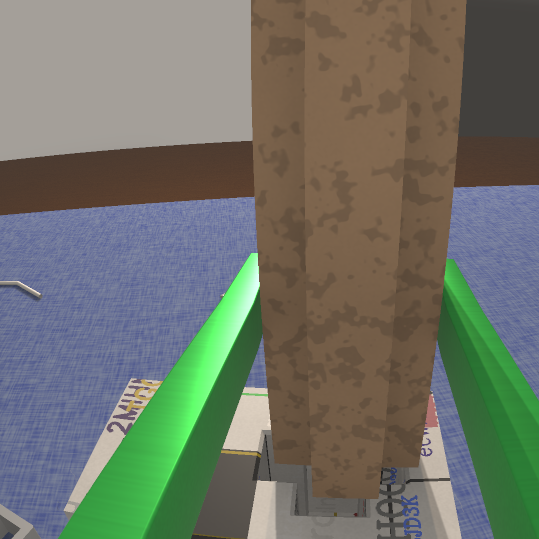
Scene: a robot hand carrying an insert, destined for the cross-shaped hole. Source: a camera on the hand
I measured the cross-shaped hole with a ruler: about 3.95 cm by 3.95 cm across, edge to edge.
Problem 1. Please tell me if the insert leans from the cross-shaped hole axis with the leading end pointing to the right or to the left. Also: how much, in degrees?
0°
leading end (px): (347, 448)
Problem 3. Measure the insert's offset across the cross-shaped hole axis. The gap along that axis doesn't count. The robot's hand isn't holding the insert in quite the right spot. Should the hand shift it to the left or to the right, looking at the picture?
It should shift it to the left.
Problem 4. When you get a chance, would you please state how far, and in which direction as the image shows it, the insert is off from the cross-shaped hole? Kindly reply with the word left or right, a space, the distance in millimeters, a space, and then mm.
right 4.1 mm
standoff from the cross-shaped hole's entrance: 1.3 mm
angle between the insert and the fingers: 90°
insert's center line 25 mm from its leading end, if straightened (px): (349, 379)
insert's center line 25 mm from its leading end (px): (348, 379)
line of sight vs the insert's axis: 44°
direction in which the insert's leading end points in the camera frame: [-0.02, 0.92, 0.39]
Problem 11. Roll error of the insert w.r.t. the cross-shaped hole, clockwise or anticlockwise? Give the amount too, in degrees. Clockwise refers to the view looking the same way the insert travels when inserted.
1° clockwise
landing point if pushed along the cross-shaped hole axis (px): (346, 451)
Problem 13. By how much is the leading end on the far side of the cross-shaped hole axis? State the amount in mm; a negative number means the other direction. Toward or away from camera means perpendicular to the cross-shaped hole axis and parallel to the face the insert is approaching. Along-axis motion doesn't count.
2.4
